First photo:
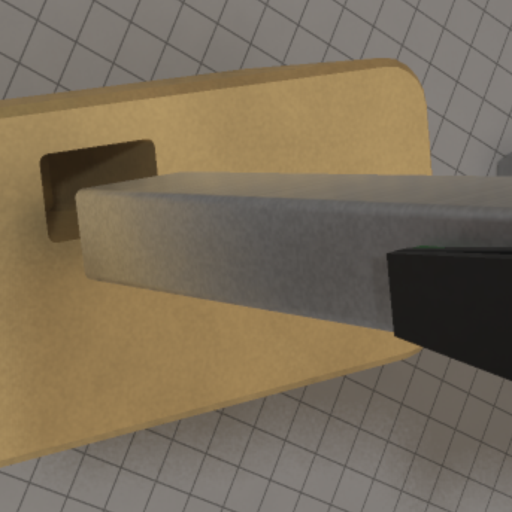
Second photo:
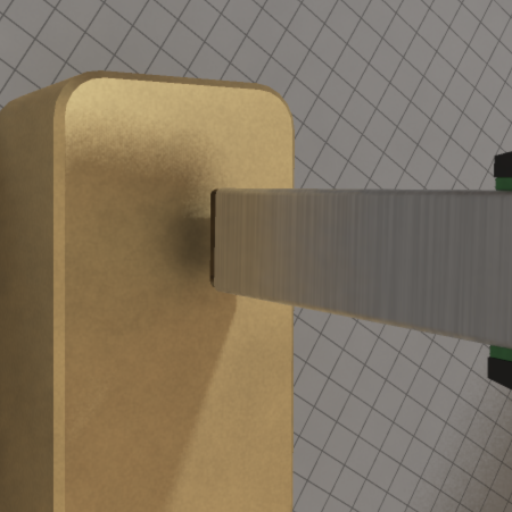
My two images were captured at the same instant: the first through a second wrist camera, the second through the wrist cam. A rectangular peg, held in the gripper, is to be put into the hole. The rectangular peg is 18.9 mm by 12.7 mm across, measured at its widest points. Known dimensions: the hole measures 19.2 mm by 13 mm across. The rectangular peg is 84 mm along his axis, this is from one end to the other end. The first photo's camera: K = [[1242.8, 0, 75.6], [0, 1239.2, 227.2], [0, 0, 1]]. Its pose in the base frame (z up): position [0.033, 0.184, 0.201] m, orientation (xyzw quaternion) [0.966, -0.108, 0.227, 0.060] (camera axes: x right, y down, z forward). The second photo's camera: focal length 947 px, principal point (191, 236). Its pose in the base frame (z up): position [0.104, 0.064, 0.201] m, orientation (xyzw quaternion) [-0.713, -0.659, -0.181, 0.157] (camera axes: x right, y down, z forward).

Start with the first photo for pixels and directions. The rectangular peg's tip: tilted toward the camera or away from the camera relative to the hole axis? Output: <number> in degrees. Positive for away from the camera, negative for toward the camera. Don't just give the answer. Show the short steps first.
If it were straight, the rectangular peg would be seen about 30° from end-on
It's seen about 31° from end-on
Its back end leans 31 - 30 = 1° away from the camera, so its tip points toward the camera
=> -1

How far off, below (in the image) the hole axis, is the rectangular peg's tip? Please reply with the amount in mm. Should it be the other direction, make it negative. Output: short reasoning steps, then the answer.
Tip at (134, 224), hole at (102, 190)
Gap along the axis ≈ 8.5 mm
Pushed straight in, it lands at (106, 220)
Its miss has a component of 29.9 px down in the image
Scale that way ≈ 6.78 px/mm
Offset = 29.9 / 6.78 = 4.4 mm
=> 4.4

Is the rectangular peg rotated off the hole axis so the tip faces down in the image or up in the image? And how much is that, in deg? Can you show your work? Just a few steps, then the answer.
Tip at (134, 224)
50 mm back along its center line: (379, 245)
If it were straight, that would be at (368, 255)
The difference has a component of 10.4 px up in the image
At about 9.44 px/mm, that's 10.4 / 9.44 = 1.1 mm
Its back end leans asin(1.1 / 50) = 1° that way, so its tip points down in the image
=> 1 deg down

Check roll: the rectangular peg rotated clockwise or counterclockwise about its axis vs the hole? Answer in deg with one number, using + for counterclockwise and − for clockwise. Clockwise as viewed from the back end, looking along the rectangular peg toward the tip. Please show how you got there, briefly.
Across its tip, its midline runs from (130, 188) to (138, 260)
Matched to the hole, that would run from (130, 188) to (138, 260)
So it's rolled about 0°
=> 0

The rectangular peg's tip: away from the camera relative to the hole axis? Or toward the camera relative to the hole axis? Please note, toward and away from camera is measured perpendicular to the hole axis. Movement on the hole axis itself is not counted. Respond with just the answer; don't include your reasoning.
Away

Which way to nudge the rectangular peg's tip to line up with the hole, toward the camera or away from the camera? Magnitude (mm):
1.2 mm toward
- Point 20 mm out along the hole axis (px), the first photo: (173, 196)
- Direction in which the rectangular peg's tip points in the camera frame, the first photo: [-0.48, -0.05, 0.88]
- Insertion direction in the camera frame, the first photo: [-0.45, -0.07, 0.89]
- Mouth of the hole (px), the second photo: (239, 238)
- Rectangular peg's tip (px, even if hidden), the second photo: (241, 239)
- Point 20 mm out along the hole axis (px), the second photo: (296, 240)
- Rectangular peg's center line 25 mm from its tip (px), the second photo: (321, 247)
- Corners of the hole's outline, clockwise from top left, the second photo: (210, 188), (267, 189), (267, 286), (210, 288)
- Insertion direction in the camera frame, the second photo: [-0.47, -0.02, 0.89]
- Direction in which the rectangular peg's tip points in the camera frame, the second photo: [-0.48, -0.05, 0.88]
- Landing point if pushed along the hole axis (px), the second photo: (219, 238)

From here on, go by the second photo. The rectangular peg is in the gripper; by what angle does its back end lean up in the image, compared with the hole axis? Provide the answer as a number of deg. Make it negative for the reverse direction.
-2

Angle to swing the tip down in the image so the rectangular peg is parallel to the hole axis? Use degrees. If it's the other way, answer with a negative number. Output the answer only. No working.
2

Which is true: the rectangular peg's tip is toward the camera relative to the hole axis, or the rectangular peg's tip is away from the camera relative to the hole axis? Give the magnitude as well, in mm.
4.6 mm toward
